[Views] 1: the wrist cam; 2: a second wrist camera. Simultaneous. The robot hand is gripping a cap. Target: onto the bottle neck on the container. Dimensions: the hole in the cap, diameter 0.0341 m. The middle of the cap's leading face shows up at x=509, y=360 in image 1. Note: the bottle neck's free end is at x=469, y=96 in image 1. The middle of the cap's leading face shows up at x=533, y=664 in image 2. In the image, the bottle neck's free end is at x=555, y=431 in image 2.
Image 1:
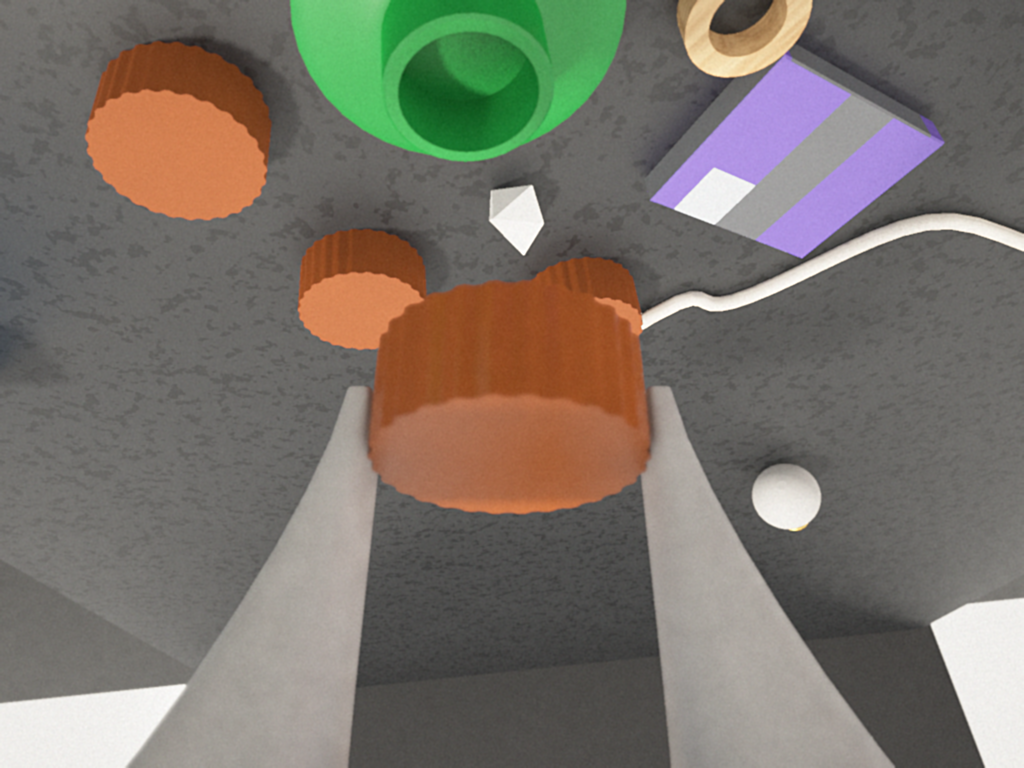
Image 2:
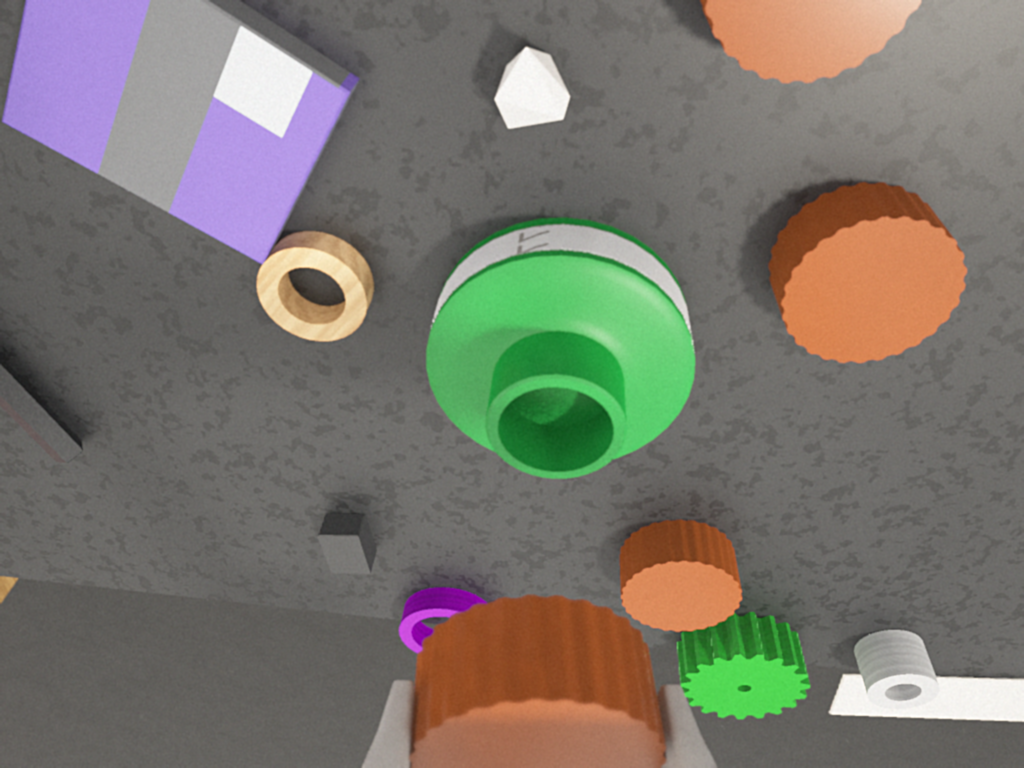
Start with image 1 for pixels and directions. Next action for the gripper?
Swing the cap's tail end 6 degrees to the right, pivoting on its leading end. Move the cap 1.8 mm to the left and 1.7 mm nearer to the camera. Then guide it straight on.
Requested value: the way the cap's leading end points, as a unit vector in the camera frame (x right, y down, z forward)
[0.00, -0.86, 0.50]
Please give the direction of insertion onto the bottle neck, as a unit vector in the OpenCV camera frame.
[-0.10, -0.85, 0.52]
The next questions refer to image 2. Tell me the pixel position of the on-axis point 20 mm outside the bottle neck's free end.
x=552, y=495
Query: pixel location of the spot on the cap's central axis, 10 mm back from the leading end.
x=535, y=720
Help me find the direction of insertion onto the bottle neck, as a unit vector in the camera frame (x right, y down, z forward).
[0.08, -0.64, 0.77]
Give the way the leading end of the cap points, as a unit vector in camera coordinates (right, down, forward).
[-0.02, -0.63, 0.78]
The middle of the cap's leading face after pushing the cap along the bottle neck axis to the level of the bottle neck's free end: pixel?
x=548, y=425
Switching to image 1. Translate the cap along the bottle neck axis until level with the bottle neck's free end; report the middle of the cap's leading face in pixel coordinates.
x=479, y=102
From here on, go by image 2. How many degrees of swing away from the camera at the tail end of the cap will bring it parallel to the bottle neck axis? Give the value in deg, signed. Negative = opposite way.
1
